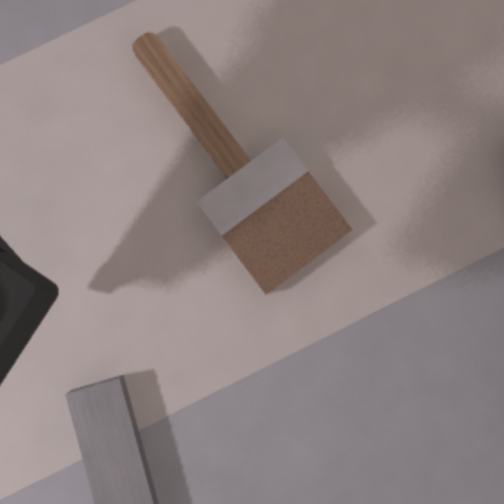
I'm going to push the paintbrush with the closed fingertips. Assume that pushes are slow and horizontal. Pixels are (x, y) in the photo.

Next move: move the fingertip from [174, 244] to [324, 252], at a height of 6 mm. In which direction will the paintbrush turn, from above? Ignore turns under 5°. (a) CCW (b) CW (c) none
a
